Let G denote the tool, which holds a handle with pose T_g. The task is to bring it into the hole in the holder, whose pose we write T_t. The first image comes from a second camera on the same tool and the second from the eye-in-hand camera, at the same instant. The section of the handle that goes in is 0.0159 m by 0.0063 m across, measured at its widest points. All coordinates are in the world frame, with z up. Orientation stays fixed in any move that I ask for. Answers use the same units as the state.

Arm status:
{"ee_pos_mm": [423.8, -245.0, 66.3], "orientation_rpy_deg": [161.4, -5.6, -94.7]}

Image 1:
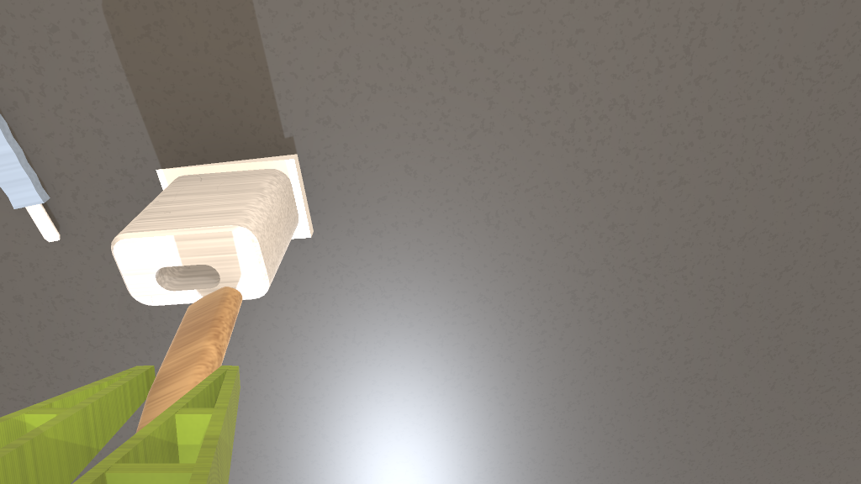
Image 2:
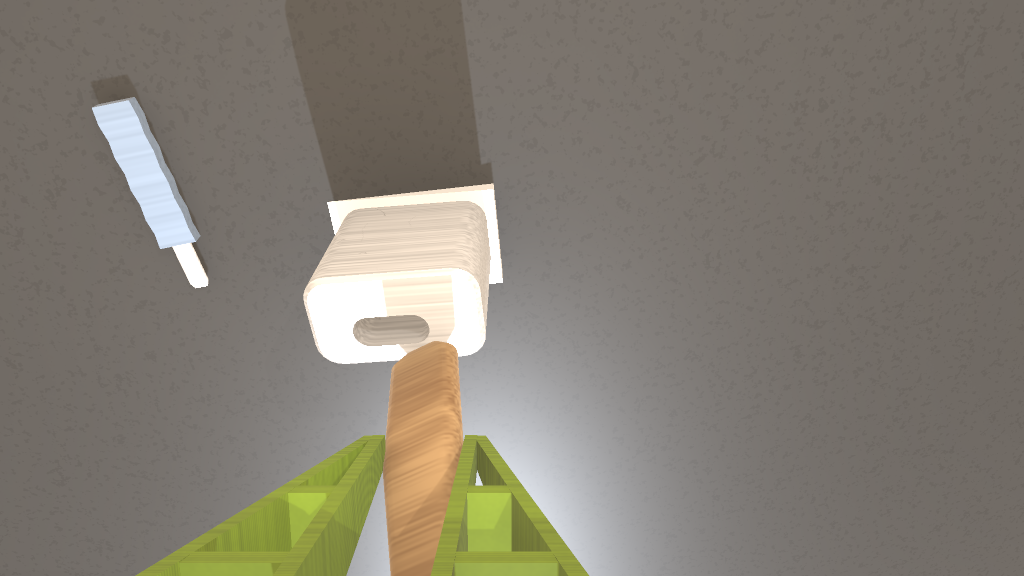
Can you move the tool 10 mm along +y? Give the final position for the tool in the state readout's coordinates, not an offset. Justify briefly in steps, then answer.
Now at [423.8, -245.0, 66.3]
Move by [0.0, 10.0, 0.0]
x: 423.8 + 0.0 = 423.8
y: -245.0 + 10.0 = -235.0
z: 66.3 + 0.0 = 66.3
Answer: [423.8, -235.0, 66.3]
